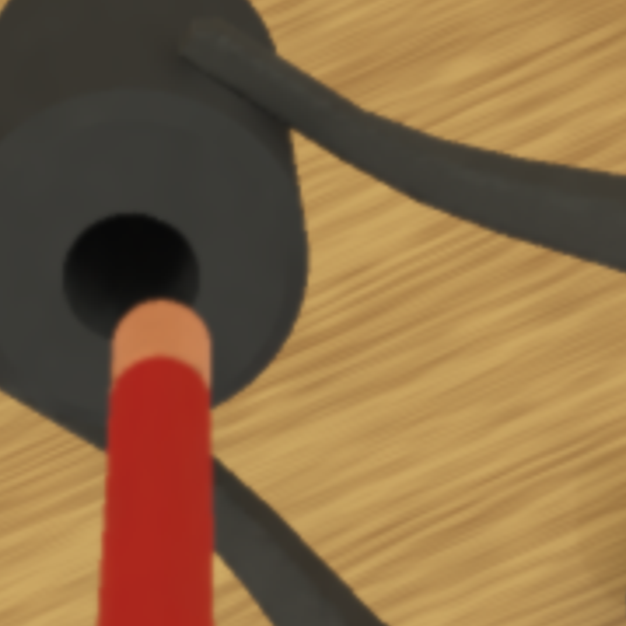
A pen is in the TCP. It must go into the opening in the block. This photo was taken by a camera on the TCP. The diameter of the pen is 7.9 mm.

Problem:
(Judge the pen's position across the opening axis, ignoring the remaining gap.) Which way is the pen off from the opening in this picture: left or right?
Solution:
right

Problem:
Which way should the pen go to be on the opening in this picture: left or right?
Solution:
left

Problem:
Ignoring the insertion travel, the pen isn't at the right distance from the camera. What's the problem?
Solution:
It's too close to the camera.
